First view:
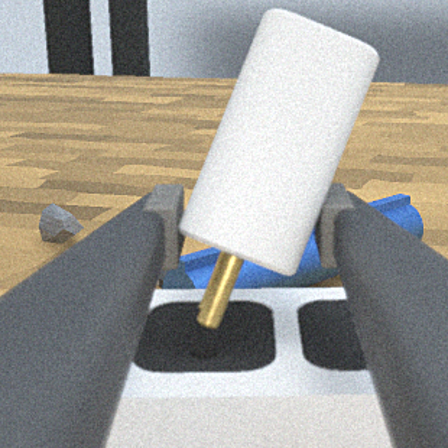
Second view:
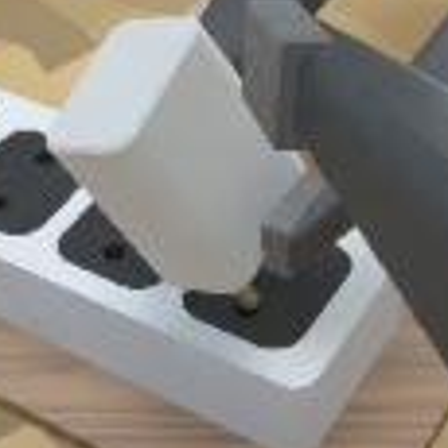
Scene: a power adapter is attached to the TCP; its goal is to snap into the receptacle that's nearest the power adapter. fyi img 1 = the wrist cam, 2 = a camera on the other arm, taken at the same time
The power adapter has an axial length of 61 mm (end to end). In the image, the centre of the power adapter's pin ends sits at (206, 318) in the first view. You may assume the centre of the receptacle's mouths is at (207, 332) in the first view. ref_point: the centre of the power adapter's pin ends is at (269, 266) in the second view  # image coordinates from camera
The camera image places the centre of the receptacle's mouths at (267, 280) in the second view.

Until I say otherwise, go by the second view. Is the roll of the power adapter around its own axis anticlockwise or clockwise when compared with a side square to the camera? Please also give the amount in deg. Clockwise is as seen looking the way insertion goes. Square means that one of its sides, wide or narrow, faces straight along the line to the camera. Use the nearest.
anticlockwise, 34.1 deg

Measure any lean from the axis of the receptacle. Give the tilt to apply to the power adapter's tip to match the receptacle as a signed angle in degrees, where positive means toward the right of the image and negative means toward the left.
-27.6°
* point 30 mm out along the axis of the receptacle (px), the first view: (204, 194)
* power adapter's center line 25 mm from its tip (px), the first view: (251, 206)
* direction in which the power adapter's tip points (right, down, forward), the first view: [-0.37, 0.93, -0.04]
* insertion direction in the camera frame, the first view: [0.00, 0.96, 0.27]
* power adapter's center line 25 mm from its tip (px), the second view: (212, 195)
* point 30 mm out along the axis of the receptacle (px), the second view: (266, 177)
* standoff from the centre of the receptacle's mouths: 3.5 mm
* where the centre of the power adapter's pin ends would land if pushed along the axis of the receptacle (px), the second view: (269, 277)
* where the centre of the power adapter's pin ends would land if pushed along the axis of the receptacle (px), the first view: (207, 334)
